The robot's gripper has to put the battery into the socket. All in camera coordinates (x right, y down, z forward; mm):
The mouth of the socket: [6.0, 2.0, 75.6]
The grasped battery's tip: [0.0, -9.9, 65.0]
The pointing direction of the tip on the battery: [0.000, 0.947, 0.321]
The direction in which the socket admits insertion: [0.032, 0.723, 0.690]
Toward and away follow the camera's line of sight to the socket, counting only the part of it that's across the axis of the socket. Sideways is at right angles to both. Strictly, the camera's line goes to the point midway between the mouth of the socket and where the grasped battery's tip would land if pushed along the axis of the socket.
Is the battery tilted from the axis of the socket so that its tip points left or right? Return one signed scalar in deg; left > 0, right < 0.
0.9

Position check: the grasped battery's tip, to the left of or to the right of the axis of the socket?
Left

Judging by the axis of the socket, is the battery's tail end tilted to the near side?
No

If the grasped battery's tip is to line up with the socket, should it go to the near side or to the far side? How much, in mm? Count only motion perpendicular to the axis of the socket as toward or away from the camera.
0 mm
